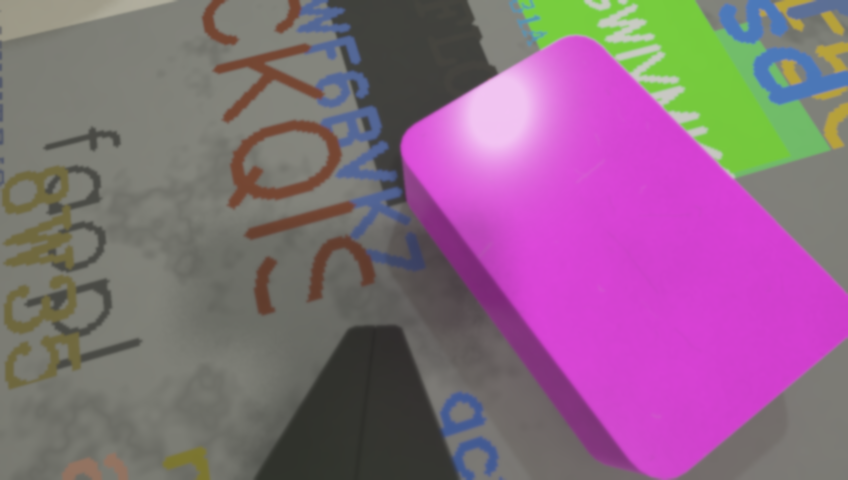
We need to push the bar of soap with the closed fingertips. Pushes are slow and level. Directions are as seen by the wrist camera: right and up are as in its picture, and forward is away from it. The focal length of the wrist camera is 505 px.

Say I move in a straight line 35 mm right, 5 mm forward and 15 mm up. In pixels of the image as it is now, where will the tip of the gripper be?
(551, 253)

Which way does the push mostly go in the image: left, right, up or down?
right

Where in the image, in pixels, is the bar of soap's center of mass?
(594, 242)

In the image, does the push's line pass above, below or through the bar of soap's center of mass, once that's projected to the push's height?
Through it

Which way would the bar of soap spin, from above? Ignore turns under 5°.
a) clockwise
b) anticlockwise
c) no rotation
c

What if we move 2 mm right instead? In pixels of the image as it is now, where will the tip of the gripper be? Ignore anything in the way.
(386, 331)
